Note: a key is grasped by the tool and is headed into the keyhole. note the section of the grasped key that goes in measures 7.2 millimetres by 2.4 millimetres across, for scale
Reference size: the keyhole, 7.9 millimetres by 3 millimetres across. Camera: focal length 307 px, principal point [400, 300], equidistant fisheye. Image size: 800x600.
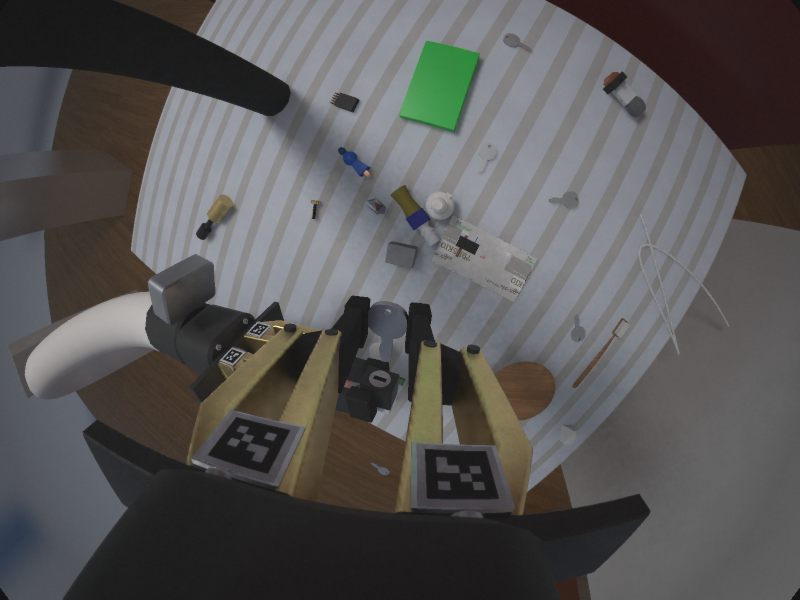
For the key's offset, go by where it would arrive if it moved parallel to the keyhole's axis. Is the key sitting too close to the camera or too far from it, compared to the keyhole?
Too close
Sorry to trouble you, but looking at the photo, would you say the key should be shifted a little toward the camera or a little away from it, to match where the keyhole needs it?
away
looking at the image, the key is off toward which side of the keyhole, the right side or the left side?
the right side
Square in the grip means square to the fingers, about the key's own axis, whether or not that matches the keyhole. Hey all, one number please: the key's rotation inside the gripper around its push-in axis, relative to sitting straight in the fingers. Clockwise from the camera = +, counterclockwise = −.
11°
